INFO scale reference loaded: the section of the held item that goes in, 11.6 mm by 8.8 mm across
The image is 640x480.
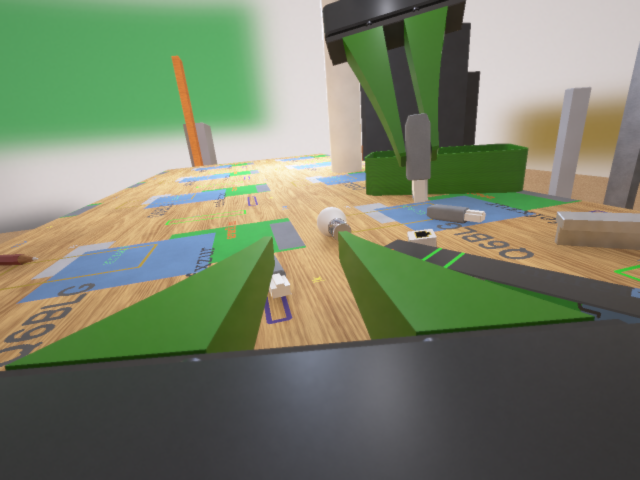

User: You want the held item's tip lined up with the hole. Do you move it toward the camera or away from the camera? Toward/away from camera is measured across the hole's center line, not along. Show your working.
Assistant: Leading end at [418, 200], hole at [421, 234]
Gap along the axis ≈ 22.9 mm
Pushed straight in, it lands at [421, 232]
Its miss has a component of 1.9 px away from the camera
Scale that way ≈ 0.49 px/mm
Offset = 1.9 / 0.49 = 3.9 mm
Answer: Toward
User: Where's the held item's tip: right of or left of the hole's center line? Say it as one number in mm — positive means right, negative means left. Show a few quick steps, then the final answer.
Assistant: Leading end at [418, 200], hole at [421, 234]
Gap along the axis ≈ 22.9 mm
Pushed straight in, it lands at [421, 232]
Its miss has a component of 0.3 px right
Scale that way ≈ 1.53 px/mm
Offset = 0.3 / 1.53 = 0.2 mm
Answer: +0.2
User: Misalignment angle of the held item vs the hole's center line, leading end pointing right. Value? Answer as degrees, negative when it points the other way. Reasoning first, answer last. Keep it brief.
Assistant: Leading end at [418, 200]
50 mm back along its center line: [417, 120]
If it were straight, that would be at [411, 121]
The difference has a component of 5.9 px right
At about 1.73 px/mm, that's 5.9 / 1.73 = 3.4 mm
Its rear end leans asin(3.4 / 50) = 4° that way, so its leading end points left
Answer: -4
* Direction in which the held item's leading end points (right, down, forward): [0.13, 0.92, 0.36]
